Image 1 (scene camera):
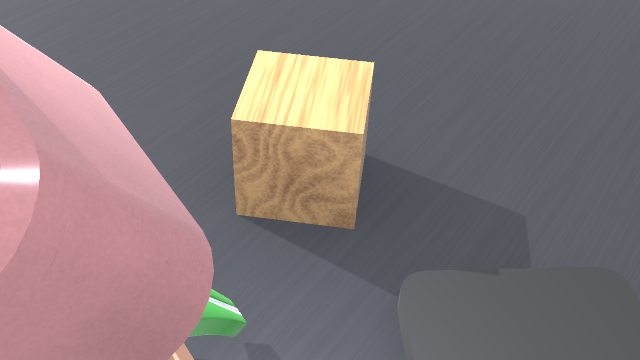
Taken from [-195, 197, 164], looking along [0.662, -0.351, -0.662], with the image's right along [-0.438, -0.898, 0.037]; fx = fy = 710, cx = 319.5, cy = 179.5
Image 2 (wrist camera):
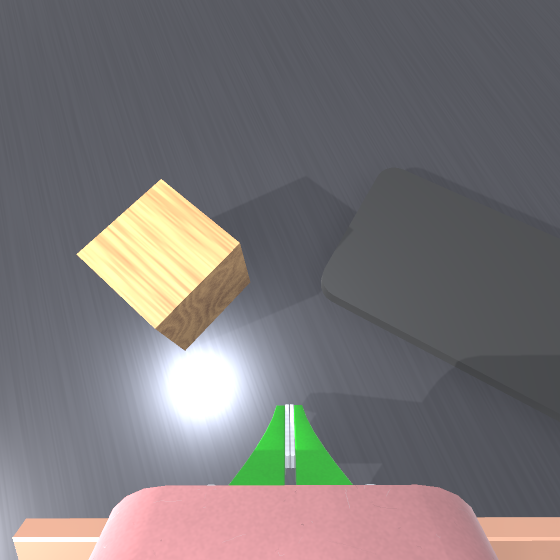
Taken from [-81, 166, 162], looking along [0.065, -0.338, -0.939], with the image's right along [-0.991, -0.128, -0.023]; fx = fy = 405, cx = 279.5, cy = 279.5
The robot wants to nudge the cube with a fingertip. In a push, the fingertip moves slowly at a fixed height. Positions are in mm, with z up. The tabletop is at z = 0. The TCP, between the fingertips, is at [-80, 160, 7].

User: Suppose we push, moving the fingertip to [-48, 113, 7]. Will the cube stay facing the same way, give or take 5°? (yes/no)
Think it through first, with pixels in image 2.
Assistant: The push goes from [289, 410] to [224, 279].
In image 2, it goes mostly up.
The center of mass is at [173, 269]. Projected to the push's height, it's at [181, 280].
The push's line passes right of the center of mass.
Pushing up, right of the center of mass, turns it counterclockwise.
Answer: no

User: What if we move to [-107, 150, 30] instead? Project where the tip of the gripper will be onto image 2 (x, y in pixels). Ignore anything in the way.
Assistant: [378, 384]
